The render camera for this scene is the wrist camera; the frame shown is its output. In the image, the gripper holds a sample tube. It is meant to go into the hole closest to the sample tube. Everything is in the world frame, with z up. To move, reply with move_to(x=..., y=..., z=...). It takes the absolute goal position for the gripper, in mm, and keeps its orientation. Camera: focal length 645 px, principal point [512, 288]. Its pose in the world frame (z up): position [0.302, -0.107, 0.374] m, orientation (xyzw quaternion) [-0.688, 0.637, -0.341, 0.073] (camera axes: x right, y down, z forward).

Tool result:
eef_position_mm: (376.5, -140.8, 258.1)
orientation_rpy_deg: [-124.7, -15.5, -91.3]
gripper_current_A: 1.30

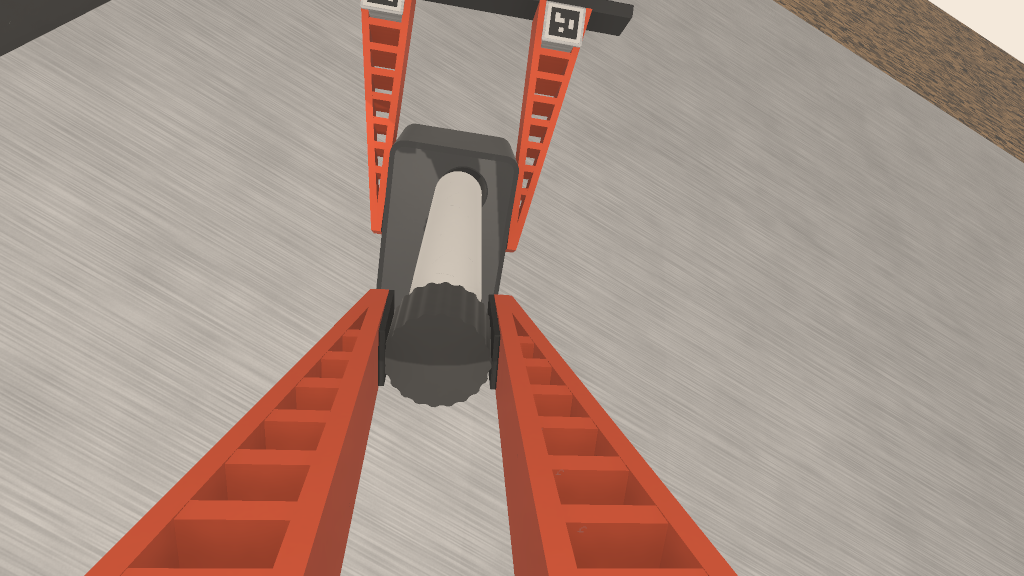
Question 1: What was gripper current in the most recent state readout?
1.30 A

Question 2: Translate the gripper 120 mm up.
move_to(x=376.5, y=-140.8, z=378.1)
